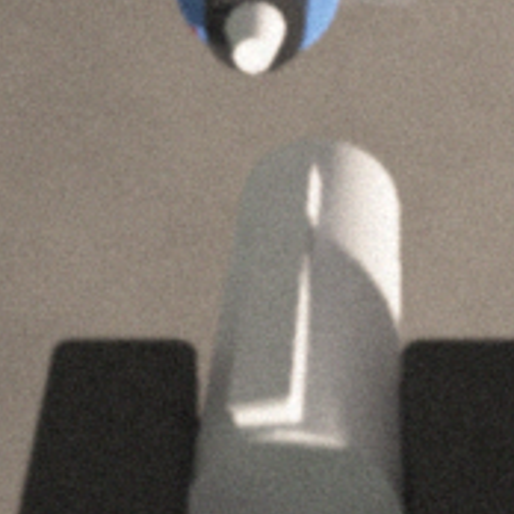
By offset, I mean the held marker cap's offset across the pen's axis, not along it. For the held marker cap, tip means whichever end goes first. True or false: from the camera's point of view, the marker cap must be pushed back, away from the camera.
False
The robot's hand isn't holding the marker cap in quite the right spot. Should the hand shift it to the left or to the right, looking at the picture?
It should shift it to the left.
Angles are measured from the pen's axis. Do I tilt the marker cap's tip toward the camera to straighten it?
Yes.
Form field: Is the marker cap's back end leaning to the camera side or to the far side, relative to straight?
The back end leans 3° to the camera side.
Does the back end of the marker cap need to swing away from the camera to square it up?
Yes
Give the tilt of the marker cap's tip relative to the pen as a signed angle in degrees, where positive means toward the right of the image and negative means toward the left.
+3°
